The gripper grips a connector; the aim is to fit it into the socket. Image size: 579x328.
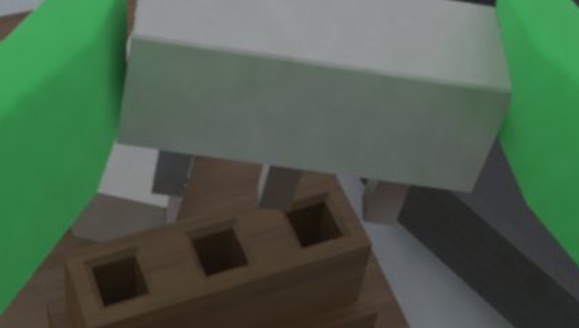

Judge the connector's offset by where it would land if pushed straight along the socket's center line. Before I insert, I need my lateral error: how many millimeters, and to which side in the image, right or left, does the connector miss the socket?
5.4 mm, right
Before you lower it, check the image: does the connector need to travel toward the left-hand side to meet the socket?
Yes
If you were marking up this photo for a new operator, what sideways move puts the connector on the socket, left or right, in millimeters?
Left, 5.4 mm
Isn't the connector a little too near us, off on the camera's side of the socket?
No
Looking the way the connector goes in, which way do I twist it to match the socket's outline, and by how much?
Counterclockwise, 23°
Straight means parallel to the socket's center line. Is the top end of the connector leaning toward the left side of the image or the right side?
Right side
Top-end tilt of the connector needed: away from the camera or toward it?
The top end needs tilting 6° toward the camera.
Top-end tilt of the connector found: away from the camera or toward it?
The top end is tilted 6° away from the camera.
